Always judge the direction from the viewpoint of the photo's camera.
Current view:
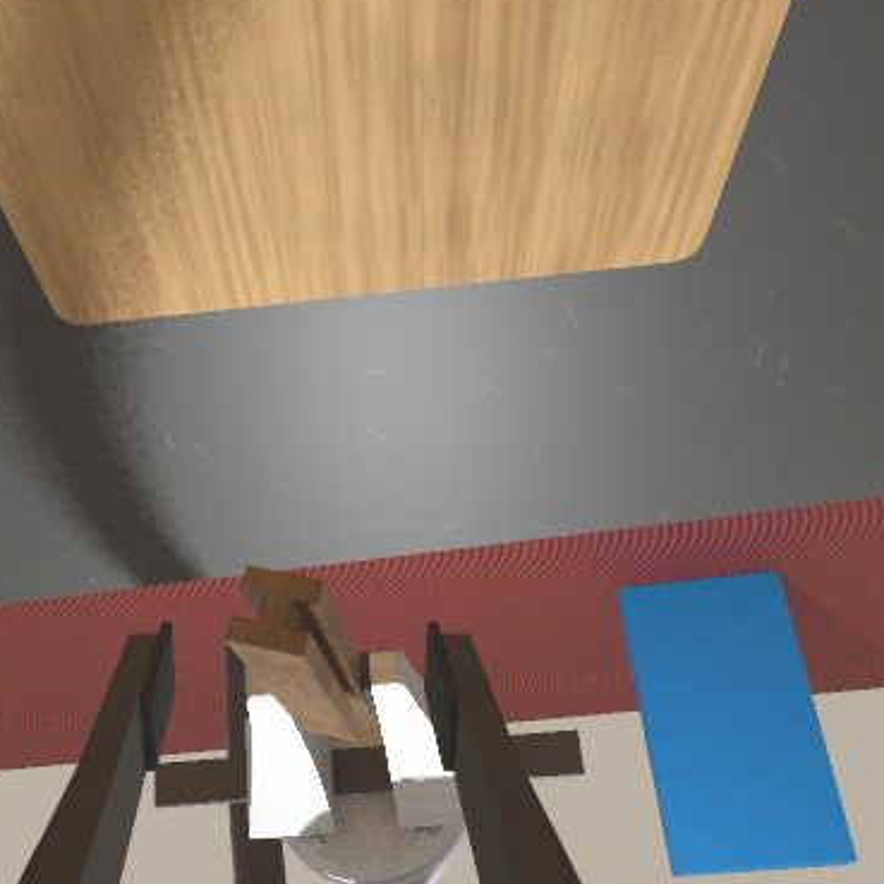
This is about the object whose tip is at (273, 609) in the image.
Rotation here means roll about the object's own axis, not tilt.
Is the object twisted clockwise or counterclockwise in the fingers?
clockwise

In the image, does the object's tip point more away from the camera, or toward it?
toward

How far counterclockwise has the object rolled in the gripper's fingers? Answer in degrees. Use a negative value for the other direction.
-18
